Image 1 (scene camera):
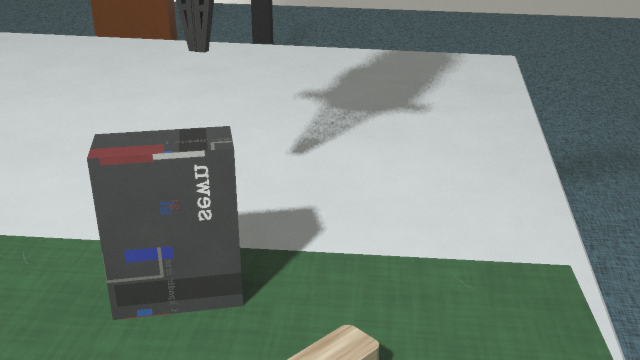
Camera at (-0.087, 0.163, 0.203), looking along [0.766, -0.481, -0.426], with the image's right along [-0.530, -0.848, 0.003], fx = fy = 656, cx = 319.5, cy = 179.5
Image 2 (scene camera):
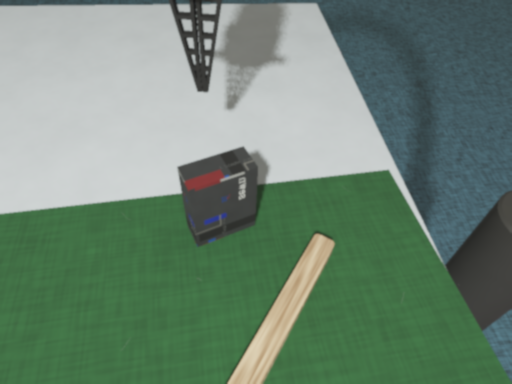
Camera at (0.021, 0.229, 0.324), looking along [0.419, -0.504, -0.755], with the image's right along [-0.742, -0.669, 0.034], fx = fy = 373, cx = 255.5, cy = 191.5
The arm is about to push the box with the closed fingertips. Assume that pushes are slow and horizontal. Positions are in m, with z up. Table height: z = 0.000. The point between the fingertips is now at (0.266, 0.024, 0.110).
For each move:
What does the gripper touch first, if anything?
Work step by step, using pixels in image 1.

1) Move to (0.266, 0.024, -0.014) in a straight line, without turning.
Path of the gripper's tip: (198, 51) to (213, 237)
Height above the table: 0.110 m to -0.014 m
After 0.110 m, a finger hits the table at (210, 220).
Answer: The table
